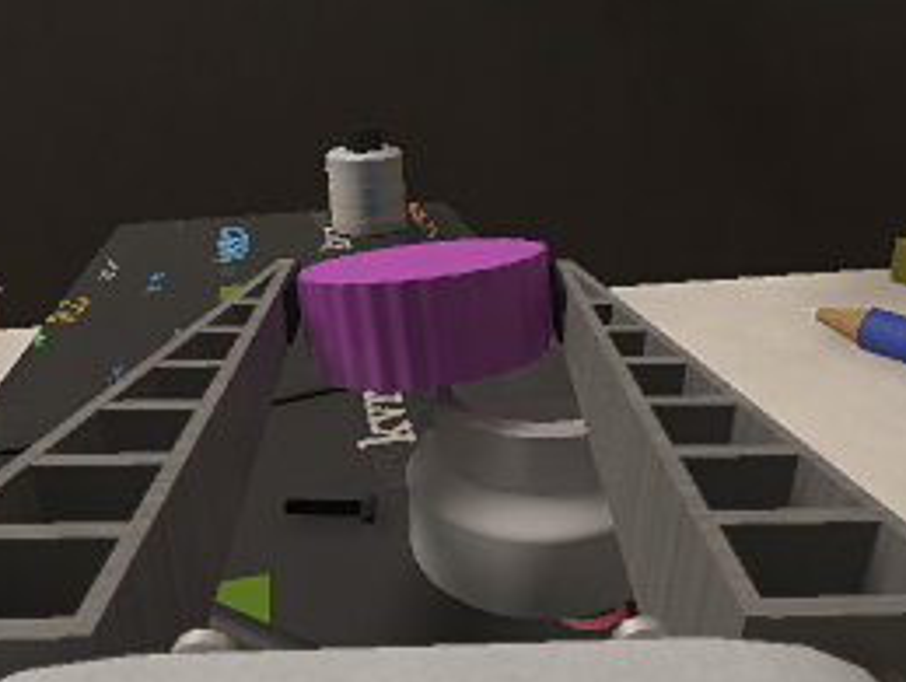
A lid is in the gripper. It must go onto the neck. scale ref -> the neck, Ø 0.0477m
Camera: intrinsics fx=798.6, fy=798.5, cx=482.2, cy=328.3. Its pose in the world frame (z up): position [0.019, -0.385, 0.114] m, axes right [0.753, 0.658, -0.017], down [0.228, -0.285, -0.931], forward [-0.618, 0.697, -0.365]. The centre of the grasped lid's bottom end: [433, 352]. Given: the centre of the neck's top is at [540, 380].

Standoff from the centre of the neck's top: 6 mm

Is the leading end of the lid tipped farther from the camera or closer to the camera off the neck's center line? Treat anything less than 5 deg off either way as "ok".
Closer

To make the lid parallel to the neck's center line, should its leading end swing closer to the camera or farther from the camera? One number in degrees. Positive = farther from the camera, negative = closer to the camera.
8.0
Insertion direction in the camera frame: [0.02, 0.93, 0.36]

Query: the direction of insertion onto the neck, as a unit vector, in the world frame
[0.00, 0.00, -1.00]

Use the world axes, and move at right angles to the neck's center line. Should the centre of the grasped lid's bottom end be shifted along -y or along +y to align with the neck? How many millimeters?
14 mm +y
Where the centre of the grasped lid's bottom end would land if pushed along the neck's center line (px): [434, 377]

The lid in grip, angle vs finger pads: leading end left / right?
Right
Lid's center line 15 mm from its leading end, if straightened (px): [430, 287]

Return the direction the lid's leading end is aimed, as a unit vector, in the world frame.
[0.16, -0.05, -0.99]

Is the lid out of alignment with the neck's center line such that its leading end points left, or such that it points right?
Right

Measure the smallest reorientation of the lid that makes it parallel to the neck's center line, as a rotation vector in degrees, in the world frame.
[3, 9, 0]
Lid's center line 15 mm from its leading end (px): [424, 285]
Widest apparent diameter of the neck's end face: 209 px
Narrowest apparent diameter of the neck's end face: 90 px
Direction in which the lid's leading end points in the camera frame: [0.10, 0.97, 0.23]

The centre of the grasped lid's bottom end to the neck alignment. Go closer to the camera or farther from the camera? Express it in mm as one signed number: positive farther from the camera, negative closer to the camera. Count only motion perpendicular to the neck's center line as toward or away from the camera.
-3

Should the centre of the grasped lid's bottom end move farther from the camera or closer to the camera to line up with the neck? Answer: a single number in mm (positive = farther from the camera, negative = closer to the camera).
-3
